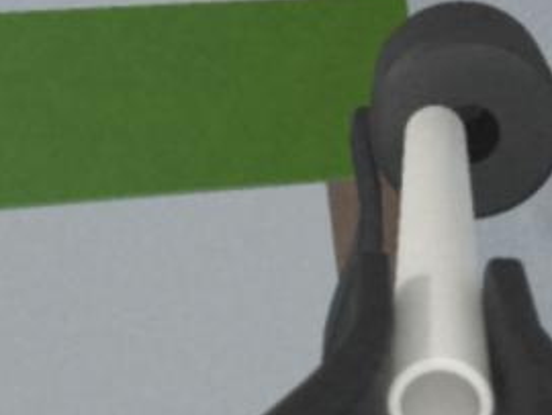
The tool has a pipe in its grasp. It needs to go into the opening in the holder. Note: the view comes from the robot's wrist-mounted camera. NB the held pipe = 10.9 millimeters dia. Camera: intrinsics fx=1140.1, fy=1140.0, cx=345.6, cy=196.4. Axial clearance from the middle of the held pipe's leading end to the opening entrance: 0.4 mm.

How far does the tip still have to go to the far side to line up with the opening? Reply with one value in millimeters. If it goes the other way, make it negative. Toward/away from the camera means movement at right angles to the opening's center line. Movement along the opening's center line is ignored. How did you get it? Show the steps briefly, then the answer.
Tip at (435, 134), opening at (468, 134)
Gap along the axis ≈ 0.4 mm
Pushed straight in, it lands at (434, 133)
Its miss has a component of 6.6 px to the near side
Scale that way ≈ 5.09 px/mm
Offset = 6.6 / 5.09 = 1.3 mm
So: 1.3
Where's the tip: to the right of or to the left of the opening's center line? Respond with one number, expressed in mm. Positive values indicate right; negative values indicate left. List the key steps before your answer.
Tip at (435, 134), opening at (468, 134)
Gap along the axis ≈ 0.4 mm
Pushed straight in, it lands at (434, 133)
Its miss has a component of 33.2 px left
Scale that way ≈ 5.38 px/mm
Offset = 33.2 / 5.38 = 6.2 mm
So: -6.2
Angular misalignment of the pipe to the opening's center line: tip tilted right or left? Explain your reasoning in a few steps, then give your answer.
Tip at (435, 134)
50 mm back along its center line: (436, 232)
If it were straight, that would be at (448, 239)
The difference has a component of 10.1 px left
At about 6.88 px/mm, that's 10.1 / 6.88 = 1.5 mm
Its back end leans asin(1.5 / 50) = 2° that way, so its tip points right
So: right
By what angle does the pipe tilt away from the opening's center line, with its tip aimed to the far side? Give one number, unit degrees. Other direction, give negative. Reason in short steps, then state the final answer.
If it were straight, the pipe would be seen about 18° from end-on
It's seen about 17° from end-on
Its back end leans 18 - 17 = 1° to the near side, so its tip points to the far side
So: 1
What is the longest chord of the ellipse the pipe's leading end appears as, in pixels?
59
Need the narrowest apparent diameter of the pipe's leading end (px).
56
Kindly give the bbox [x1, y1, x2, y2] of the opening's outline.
[437, 104, 500, 164]
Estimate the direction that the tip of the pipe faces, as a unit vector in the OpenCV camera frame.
[0.07, -0.34, 0.94]
